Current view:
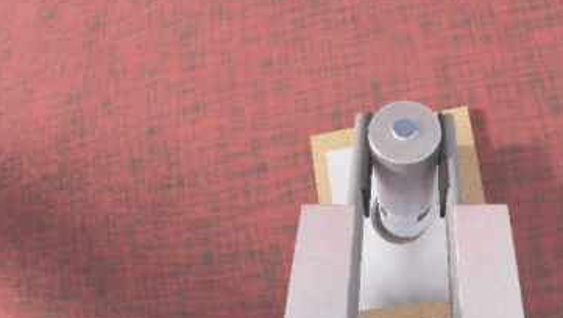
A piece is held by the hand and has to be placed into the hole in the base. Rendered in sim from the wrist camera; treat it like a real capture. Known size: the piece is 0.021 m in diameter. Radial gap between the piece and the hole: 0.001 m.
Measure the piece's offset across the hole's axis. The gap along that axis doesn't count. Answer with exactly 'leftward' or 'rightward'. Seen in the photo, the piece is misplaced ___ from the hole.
rightward

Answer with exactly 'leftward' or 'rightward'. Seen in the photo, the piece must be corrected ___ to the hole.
leftward

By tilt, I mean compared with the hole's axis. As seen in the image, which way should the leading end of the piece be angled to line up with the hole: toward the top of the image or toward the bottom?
top

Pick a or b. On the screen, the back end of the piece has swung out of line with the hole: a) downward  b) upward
b

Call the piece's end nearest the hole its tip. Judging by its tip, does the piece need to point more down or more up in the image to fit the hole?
up

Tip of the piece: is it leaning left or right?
Left.

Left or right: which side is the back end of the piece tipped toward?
Right
